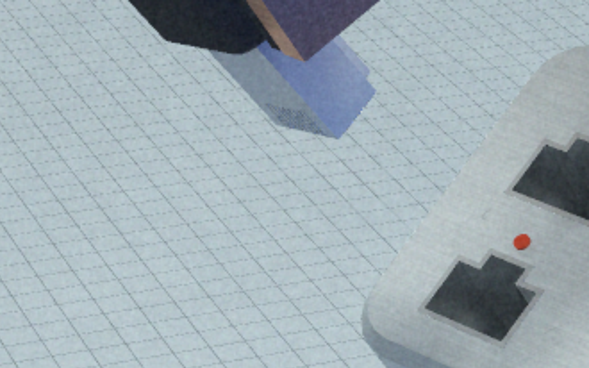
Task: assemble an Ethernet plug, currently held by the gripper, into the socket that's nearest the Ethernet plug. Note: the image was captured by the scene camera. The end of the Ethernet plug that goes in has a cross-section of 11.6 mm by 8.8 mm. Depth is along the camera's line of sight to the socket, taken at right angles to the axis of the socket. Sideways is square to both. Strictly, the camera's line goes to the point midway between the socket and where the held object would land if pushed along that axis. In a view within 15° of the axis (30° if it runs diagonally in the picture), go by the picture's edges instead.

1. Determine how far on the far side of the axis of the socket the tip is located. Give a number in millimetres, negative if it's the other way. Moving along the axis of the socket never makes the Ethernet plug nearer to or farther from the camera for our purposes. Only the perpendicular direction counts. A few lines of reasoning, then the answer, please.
Tip at [327, 109], socket at [480, 300]
Gap along the axis ≈ 31.8 mm
Pushed straight in, it lands at [450, 283]
Its miss has a component of 30.9 px away from the camera
Scale that way ≈ 6.48 px/mm
Offset = 30.9 / 6.48 = 4.8 mm
Final answer: 4.8
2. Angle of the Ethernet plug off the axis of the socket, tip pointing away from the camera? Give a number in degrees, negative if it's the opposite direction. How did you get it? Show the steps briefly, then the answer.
If it were straight, the Ethernet plug would be seen about 48° from end-on
It's seen about 61° from end-on
Its back end leans 61 - 48 = 13° away from the camera, so its tip points towards the camera
Final answer: -13
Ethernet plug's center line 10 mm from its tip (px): [268, 43]
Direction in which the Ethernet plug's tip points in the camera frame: [0.50, 0.56, 0.66]
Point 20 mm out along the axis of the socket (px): [406, 195]
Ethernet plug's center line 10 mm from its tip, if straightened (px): [283, 47]
